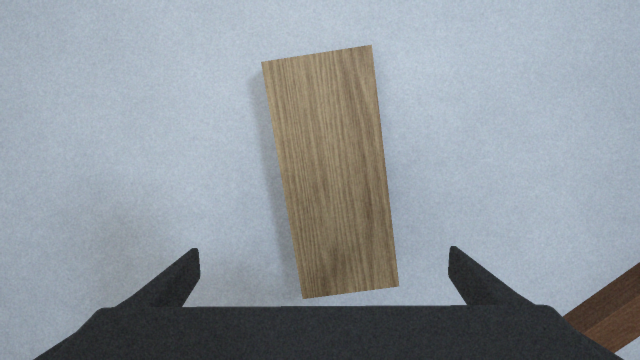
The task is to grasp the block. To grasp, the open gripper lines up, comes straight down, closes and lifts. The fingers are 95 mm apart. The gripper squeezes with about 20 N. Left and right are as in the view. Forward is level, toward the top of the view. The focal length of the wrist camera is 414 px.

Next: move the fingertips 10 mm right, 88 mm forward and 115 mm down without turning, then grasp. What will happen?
It slips out as the fingers close.

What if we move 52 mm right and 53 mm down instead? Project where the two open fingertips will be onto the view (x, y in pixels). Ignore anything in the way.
(331, 217) and (519, 216)

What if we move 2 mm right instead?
(203, 262) and (453, 260)
